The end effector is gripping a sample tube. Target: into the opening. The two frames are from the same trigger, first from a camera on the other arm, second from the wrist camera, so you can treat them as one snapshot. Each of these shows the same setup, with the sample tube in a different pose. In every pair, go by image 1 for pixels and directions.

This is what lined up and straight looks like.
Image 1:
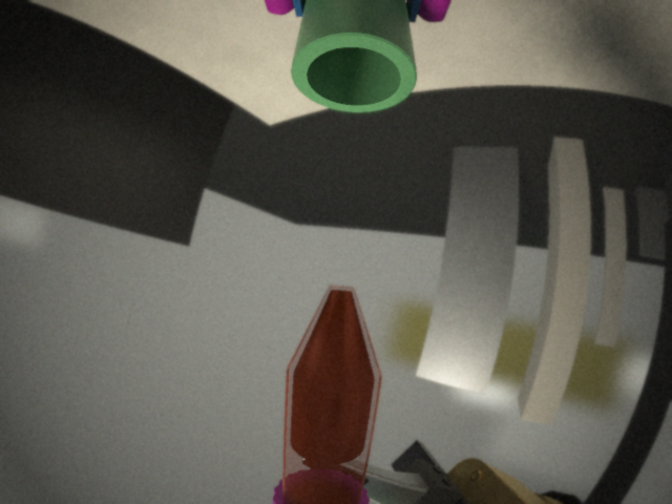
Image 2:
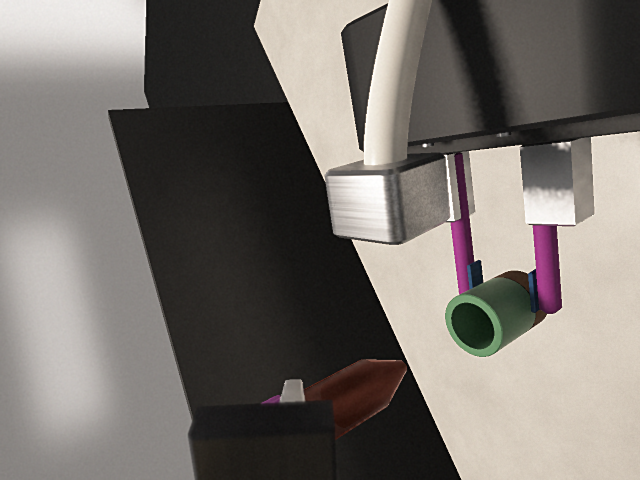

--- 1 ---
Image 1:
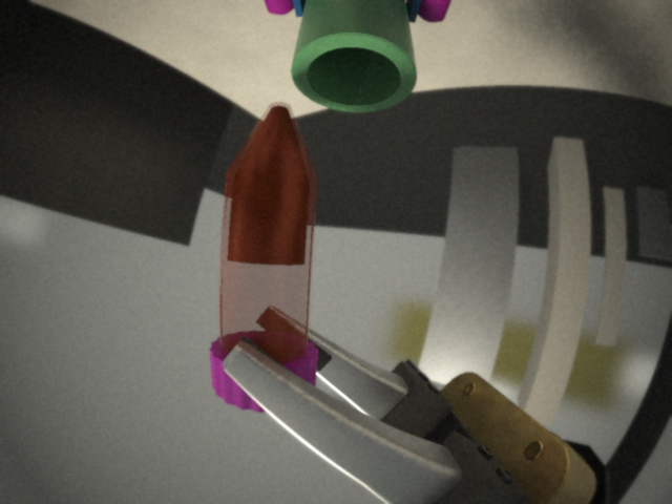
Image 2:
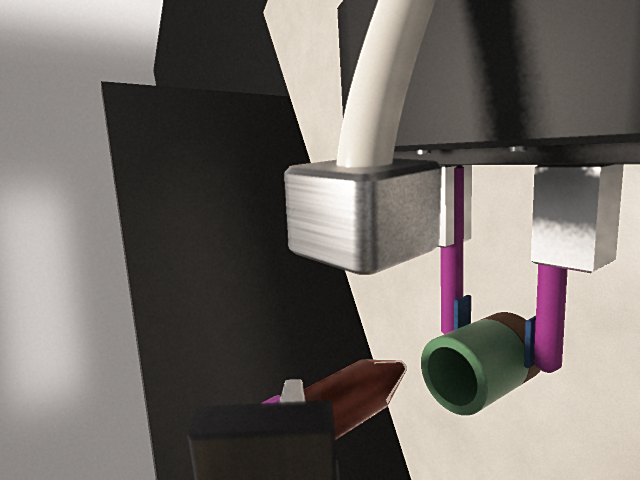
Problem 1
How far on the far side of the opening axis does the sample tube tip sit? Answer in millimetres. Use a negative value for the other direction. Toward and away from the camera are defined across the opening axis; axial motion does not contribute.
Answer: 1.6
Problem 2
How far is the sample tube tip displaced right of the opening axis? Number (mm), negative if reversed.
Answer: -14.7
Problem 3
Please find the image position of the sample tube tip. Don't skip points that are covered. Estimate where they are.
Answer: [280, 106]
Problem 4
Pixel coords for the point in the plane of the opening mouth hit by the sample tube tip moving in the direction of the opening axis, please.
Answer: [285, 77]

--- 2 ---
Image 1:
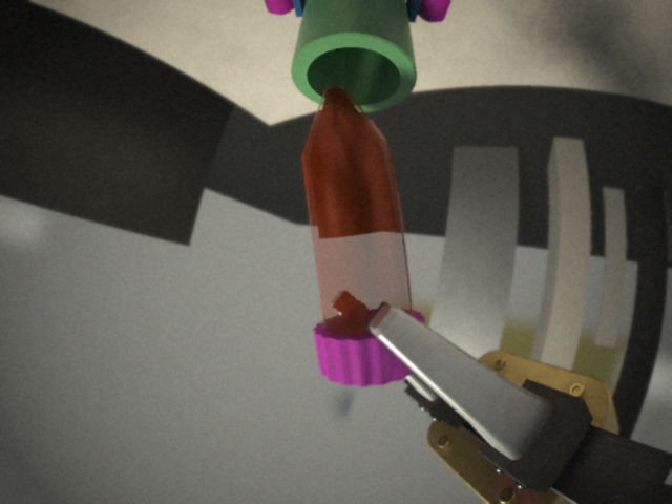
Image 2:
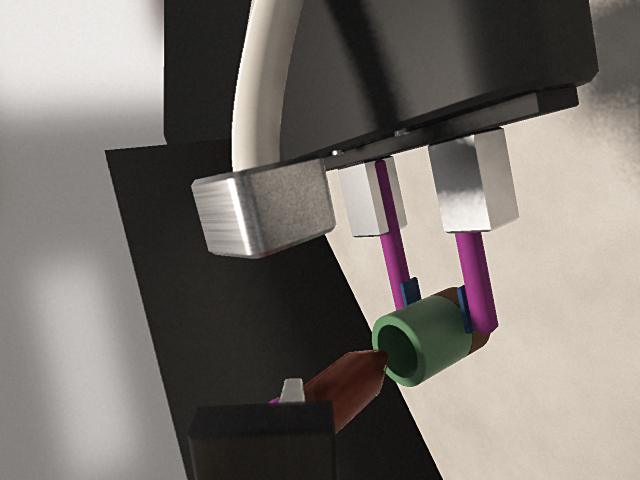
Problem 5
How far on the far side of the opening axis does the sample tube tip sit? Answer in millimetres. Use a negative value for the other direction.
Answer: 1.3
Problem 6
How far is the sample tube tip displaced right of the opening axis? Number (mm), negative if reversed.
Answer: -4.0
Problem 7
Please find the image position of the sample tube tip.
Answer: [334, 89]
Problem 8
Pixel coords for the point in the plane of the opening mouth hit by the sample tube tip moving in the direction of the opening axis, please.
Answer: [335, 82]

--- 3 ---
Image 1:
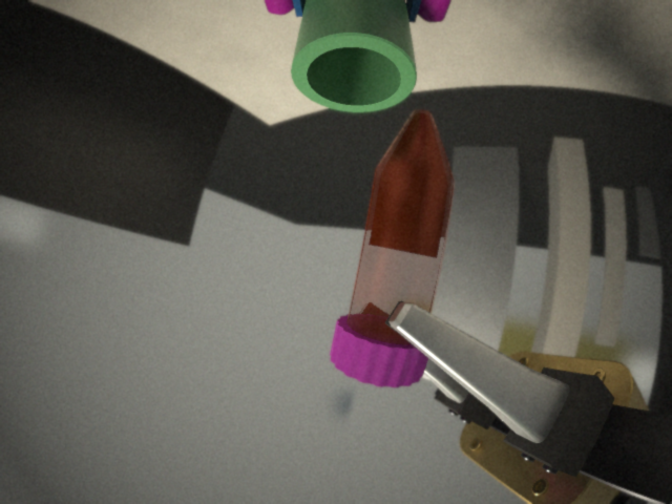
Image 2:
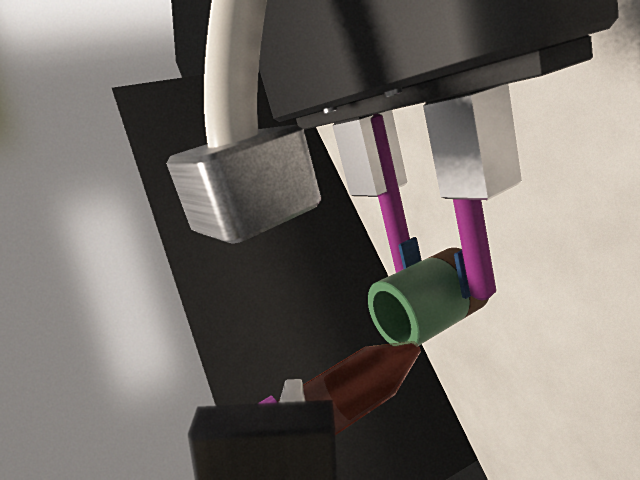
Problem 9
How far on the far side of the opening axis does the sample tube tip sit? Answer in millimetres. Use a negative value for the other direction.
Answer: 7.3
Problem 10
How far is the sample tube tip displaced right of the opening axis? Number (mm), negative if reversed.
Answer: 15.0
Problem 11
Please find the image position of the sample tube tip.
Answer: [422, 113]
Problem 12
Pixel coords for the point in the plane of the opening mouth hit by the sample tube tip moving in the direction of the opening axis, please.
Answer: [420, 99]
